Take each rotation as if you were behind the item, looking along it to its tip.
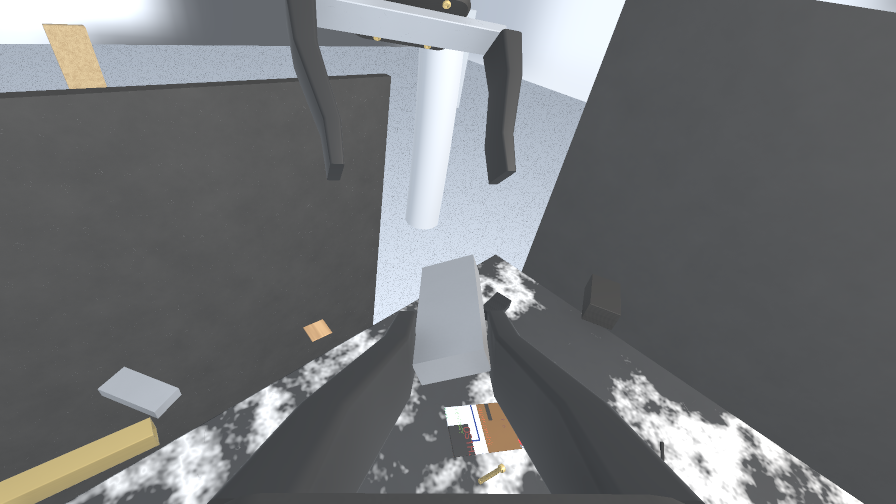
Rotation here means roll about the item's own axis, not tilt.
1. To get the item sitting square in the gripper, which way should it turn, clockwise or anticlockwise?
clockwise

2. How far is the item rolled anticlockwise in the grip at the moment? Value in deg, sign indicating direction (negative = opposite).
17
